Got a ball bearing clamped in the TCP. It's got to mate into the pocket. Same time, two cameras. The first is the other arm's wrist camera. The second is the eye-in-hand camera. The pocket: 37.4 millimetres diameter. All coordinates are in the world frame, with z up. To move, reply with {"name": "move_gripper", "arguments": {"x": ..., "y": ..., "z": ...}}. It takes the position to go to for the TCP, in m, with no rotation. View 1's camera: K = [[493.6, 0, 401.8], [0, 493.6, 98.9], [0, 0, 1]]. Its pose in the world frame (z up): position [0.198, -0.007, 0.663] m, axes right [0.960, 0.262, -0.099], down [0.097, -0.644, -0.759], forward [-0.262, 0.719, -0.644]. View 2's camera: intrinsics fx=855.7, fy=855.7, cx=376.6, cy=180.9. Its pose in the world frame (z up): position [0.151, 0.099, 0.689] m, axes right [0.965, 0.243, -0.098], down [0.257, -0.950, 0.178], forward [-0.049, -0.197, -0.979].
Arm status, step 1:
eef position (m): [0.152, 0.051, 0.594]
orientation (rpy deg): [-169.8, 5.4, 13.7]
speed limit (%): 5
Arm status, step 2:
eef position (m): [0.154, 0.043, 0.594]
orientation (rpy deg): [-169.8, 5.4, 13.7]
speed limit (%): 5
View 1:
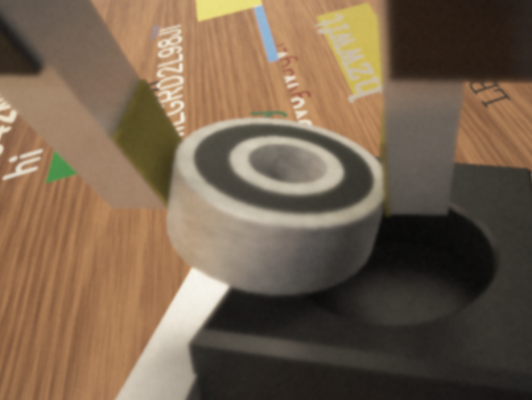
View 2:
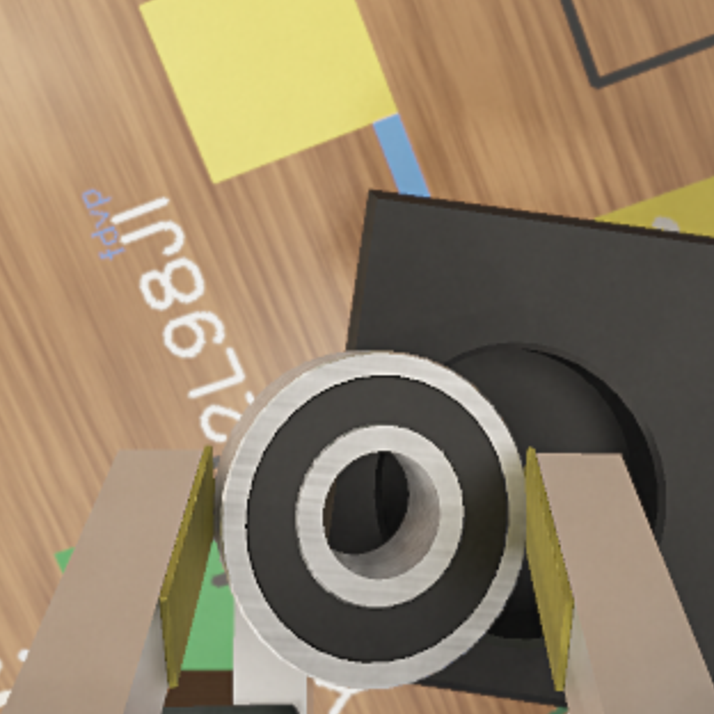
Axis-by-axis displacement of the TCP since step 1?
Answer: [0.002, -0.008, 0.000]
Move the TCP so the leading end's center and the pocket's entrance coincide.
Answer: {"name": "move_gripper", "arguments": {"x": 0.175, "y": 0.046, "z": 0.587}}
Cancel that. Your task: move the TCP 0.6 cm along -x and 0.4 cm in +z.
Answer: {"name": "move_gripper", "arguments": {"x": 0.148, "y": 0.043, "z": 0.598}}
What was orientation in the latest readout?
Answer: [-169.8, 5.4, 13.7]
